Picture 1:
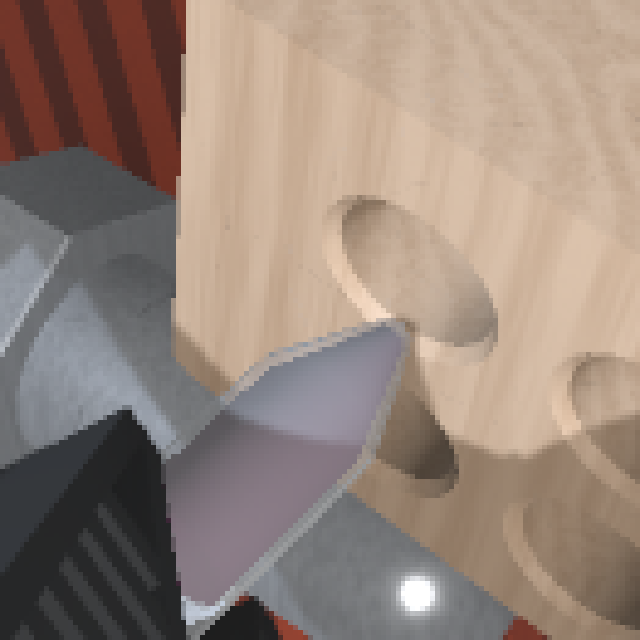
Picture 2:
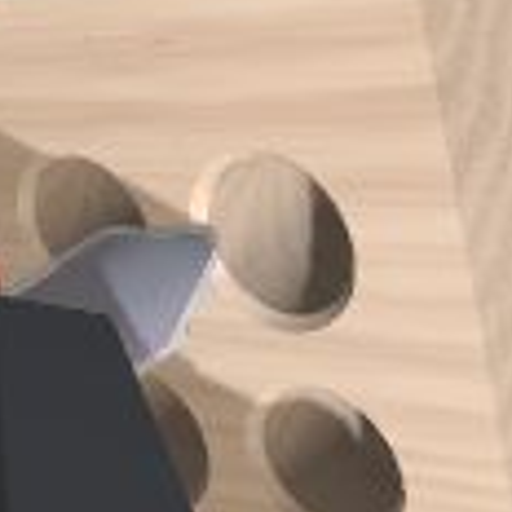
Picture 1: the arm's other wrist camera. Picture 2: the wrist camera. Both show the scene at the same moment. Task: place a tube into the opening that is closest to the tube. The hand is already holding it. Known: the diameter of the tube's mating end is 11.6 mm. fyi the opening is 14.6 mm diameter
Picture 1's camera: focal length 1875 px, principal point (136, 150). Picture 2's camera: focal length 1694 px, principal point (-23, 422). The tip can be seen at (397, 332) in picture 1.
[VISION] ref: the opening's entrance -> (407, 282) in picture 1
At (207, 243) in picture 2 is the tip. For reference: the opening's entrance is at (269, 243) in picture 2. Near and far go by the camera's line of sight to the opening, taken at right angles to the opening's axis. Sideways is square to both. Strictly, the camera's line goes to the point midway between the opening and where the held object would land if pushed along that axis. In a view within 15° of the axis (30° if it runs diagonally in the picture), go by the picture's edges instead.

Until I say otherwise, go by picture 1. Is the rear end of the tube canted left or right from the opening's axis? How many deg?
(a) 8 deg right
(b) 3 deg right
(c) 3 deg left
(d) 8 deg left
c
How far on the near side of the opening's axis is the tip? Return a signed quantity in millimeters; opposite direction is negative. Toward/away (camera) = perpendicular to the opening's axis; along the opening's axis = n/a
-6.3
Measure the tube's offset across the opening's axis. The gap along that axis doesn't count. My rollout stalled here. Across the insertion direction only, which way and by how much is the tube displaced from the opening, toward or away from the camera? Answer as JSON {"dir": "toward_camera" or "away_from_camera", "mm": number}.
{"dir": "away_from_camera", "mm": 6.3}
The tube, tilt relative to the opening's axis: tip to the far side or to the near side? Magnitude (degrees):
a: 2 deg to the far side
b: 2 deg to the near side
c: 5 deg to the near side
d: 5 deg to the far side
a
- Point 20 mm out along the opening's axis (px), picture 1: (247, 452)
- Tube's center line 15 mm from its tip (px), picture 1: (278, 447)
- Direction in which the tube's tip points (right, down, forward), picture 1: [0.68, -0.54, 0.51]
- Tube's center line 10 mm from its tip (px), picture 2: (137, 290)
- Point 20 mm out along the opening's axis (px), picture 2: (116, 351)
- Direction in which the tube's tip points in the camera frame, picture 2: [0.66, -0.45, 0.60]
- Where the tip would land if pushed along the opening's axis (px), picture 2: (208, 242)
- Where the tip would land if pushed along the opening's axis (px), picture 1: (398, 330)
